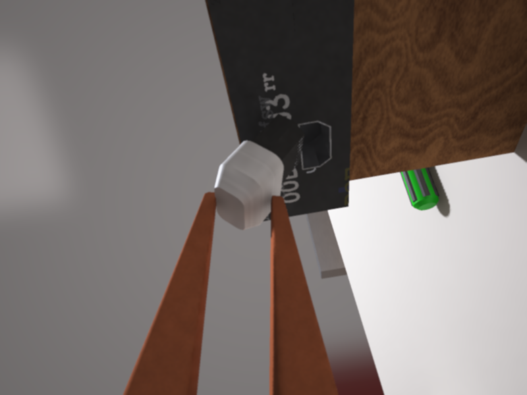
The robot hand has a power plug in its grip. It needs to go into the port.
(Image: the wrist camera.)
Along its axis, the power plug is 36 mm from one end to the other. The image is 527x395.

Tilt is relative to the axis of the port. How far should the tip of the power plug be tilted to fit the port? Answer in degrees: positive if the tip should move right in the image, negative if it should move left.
-40°
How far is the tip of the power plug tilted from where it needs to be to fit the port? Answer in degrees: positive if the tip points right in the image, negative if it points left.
+40°
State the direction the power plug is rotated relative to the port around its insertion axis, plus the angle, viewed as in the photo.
clockwise, 13°
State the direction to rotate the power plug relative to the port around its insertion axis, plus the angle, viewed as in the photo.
counterclockwise, 13°
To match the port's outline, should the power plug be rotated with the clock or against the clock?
against
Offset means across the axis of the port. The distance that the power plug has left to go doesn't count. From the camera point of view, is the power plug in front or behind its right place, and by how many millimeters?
In front, 12 mm
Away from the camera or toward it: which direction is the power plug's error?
Toward the camera.
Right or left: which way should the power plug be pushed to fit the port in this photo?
It should be pushed to the right.
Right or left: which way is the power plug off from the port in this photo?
It's off to the left.
